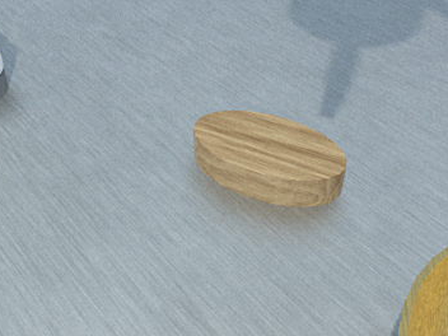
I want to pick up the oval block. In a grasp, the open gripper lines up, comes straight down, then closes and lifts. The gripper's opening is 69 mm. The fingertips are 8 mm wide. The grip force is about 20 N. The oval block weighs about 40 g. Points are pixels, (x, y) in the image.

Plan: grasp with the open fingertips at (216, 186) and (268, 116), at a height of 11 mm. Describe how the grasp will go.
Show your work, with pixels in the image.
Way in: clear.
The fingers overlap it by 8 mm from their tips.
Width at the pads: 49 mm
Once gripped, the pads press on it about 5° from head-on.
Weight: about 40 g
Center of mass: (267, 156), 13 mm horizontally from the middle of where it's gripped
The pads can hold that.
Answer: It's held firmly, and lifts cleanly.
